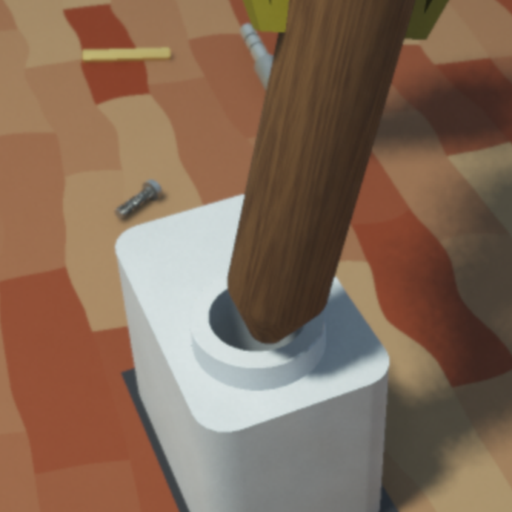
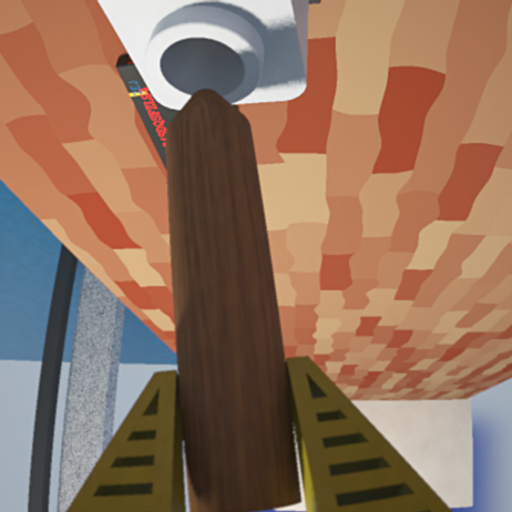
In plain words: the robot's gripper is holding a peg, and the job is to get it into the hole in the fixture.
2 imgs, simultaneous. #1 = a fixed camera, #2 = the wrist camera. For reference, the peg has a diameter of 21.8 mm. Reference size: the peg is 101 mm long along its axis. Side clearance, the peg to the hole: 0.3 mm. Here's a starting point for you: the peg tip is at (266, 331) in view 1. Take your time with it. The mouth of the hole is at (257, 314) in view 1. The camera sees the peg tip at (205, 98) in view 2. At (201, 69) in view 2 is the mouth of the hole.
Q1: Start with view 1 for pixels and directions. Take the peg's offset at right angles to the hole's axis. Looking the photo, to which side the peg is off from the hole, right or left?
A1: Right
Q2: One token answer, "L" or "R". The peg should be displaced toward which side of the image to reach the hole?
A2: L
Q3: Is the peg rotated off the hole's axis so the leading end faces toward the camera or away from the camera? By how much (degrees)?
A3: Toward, 2 degrees
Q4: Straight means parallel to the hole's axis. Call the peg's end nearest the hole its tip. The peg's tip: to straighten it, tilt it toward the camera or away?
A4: Away, by 2°.
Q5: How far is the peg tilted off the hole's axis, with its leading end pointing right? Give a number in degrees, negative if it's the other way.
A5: -12
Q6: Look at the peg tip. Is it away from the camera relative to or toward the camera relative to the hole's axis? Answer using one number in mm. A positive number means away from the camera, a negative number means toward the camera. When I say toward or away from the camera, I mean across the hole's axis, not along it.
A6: -8
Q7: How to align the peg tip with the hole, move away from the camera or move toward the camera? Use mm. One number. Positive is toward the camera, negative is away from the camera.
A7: -8
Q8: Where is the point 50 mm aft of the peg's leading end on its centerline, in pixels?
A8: (313, 145)
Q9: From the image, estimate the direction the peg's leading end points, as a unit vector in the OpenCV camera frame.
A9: [-0.15, 0.78, 0.61]
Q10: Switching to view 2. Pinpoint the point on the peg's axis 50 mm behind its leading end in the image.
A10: (221, 263)
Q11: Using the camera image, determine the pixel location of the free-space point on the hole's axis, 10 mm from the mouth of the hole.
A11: (195, 95)
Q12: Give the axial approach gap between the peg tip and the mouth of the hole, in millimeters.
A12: 3 mm
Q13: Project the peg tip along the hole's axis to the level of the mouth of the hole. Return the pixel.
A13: (206, 90)
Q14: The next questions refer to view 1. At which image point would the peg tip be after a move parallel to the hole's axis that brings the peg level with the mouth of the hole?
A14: (266, 341)
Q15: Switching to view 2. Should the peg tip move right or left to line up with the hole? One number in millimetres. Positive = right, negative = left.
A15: -3
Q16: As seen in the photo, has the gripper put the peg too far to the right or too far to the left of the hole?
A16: It has put it too far to the right.
